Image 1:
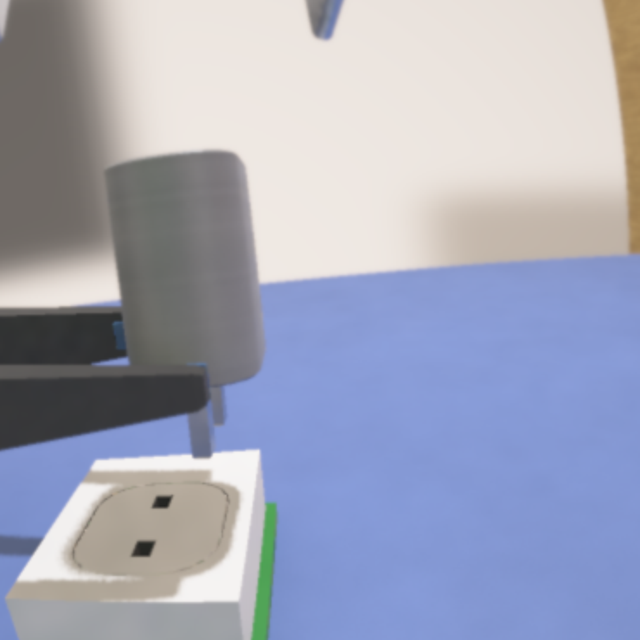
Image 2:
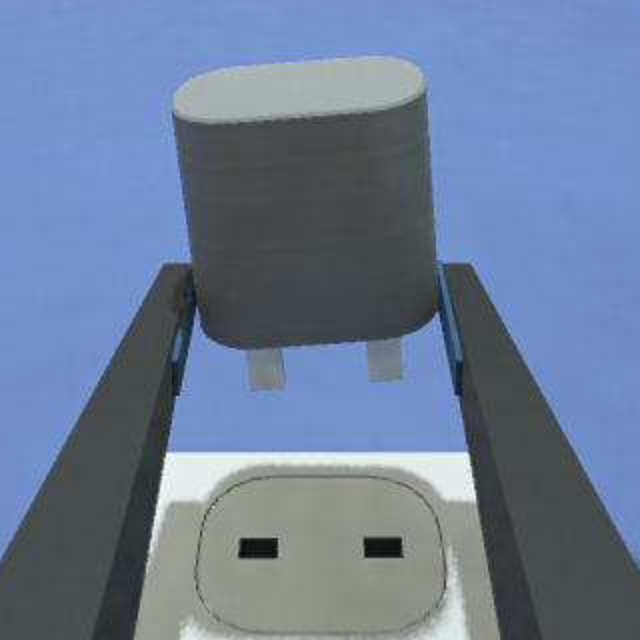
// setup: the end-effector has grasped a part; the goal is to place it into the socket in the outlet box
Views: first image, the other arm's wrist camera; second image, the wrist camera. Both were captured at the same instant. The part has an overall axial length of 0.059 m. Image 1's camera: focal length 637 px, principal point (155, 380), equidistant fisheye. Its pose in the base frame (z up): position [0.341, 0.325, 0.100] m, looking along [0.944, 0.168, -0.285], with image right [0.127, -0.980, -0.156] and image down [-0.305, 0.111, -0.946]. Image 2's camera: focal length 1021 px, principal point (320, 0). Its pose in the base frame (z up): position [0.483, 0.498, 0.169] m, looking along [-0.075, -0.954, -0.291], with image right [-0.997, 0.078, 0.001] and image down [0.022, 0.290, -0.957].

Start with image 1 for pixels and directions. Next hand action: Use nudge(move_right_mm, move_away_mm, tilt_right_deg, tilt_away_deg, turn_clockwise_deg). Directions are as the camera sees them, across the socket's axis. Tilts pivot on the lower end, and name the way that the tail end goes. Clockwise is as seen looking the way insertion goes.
nudge(-16.2, 5.1, -2, -5, 0)
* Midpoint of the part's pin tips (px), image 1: (211, 437)
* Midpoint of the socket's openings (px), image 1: (153, 523)
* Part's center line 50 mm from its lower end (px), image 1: (185, 206)
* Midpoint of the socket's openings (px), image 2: (320, 547)
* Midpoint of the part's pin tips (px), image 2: (326, 380)
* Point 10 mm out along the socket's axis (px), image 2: (320, 501)
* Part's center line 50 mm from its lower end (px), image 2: (302, 132)
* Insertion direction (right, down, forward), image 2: [0.00, 0.96, 0.29]
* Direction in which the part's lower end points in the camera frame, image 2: [0.09, 0.96, 0.28]
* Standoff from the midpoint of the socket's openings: 21.9 mm
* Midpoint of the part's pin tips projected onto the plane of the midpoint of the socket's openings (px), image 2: (326, 476)
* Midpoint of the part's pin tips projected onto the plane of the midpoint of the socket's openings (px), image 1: (223, 523)
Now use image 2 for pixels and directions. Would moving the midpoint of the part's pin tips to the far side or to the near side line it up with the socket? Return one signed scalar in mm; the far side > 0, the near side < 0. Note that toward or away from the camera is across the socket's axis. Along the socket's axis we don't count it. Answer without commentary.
-17.0
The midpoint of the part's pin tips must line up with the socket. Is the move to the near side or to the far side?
Near side
